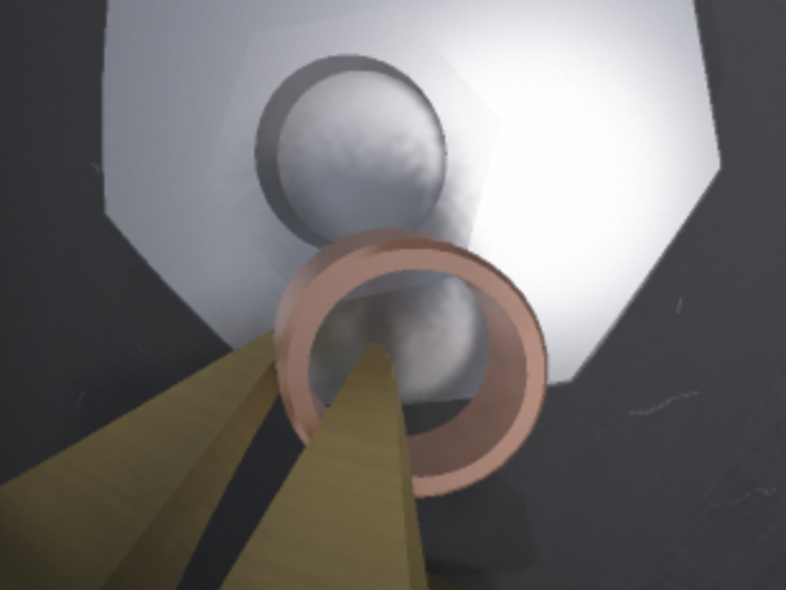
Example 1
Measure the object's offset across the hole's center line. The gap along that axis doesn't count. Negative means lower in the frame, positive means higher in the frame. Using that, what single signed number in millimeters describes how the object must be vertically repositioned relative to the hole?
+29.9 mm
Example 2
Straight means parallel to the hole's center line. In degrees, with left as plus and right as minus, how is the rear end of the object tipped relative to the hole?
-18°
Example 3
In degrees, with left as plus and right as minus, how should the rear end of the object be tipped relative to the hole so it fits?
+18°
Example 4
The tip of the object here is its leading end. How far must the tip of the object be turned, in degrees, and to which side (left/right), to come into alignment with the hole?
18 degrees, right
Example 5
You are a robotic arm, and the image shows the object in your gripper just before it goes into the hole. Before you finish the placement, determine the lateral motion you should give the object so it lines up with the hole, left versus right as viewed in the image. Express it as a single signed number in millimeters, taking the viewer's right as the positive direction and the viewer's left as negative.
-12.8 mm
